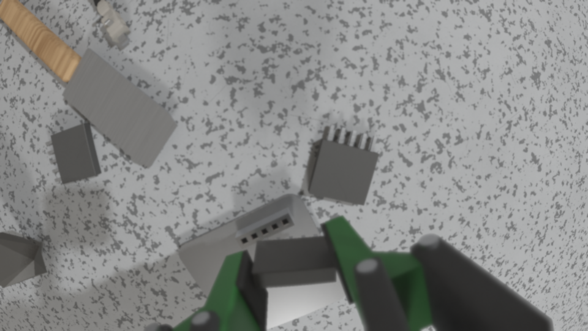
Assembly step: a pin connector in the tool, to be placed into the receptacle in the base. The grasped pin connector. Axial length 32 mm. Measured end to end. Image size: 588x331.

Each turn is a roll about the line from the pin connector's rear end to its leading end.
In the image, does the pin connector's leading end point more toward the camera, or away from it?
away
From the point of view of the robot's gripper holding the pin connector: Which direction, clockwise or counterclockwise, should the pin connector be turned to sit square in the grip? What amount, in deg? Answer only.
counterclockwise, 17 degrees
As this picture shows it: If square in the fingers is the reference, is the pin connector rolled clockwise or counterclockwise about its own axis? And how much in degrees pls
clockwise, 17 degrees
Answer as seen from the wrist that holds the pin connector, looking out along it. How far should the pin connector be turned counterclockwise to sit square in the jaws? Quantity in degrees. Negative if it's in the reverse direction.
17
